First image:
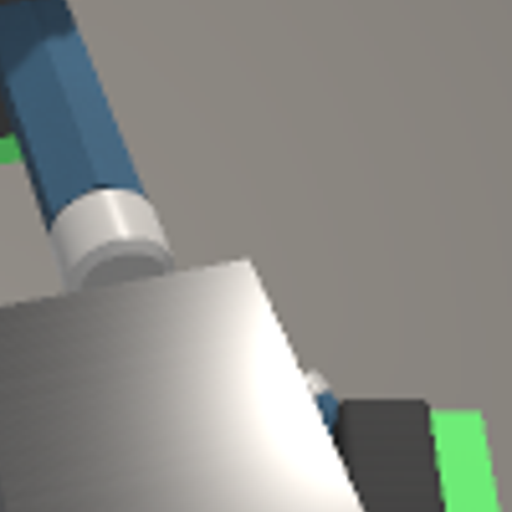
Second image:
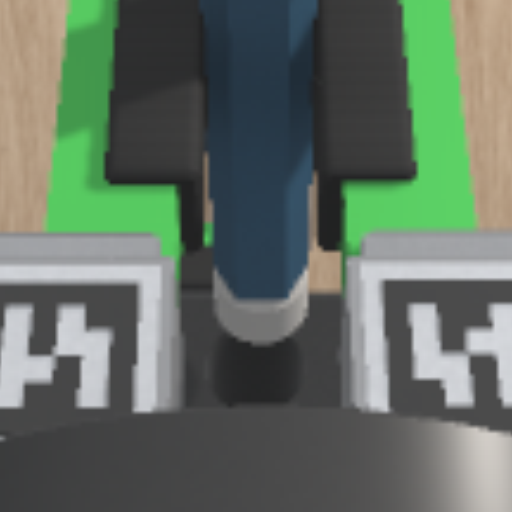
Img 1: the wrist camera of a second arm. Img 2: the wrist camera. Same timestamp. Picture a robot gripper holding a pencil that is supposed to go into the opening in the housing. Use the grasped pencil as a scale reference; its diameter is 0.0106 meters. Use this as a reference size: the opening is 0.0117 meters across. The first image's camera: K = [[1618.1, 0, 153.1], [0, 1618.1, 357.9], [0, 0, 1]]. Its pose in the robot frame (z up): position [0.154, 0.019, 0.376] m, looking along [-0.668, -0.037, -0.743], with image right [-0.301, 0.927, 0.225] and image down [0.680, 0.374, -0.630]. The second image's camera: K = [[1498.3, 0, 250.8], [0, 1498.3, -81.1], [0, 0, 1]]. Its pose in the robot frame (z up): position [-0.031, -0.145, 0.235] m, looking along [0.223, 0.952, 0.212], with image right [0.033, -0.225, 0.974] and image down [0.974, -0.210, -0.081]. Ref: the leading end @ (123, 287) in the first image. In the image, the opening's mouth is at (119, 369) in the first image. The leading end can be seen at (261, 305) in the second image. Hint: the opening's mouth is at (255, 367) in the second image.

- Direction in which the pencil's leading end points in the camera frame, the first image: [0.26, 0.71, -0.66]
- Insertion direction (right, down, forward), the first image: [0.26, 0.71, -0.66]
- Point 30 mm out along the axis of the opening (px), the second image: (253, 226)
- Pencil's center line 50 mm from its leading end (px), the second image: (259, 21)
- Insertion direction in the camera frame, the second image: [0.01, 0.70, 0.71]
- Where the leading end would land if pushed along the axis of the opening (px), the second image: (261, 345)
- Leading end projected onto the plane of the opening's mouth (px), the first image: (149, 358)
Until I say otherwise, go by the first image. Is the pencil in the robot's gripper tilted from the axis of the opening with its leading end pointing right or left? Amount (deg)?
0°
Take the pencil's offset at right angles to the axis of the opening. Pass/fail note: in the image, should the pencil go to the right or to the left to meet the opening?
To the left
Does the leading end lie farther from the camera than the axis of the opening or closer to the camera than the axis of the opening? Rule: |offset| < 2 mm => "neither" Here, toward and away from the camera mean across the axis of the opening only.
neither
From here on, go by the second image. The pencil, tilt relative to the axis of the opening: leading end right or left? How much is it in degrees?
0°
